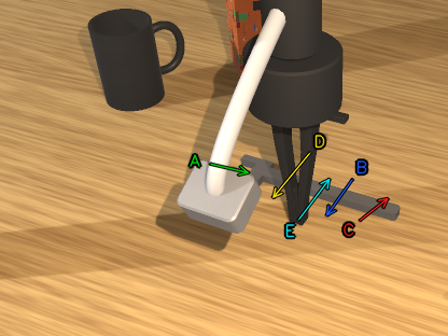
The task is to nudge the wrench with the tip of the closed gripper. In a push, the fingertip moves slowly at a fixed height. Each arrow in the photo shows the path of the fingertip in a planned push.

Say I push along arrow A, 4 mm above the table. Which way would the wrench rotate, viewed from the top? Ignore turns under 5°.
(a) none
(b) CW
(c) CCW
a

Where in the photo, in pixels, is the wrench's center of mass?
(307, 186)

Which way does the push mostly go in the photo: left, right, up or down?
right

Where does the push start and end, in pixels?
From (210, 163) to (247, 172)
